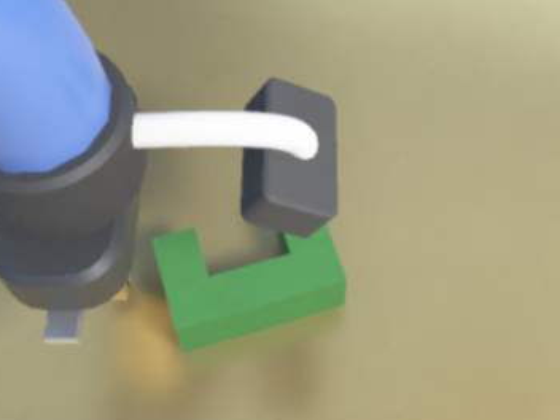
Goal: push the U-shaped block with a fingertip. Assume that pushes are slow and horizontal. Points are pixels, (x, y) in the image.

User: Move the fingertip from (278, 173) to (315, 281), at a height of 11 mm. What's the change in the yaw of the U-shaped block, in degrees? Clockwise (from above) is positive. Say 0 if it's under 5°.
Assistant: 44
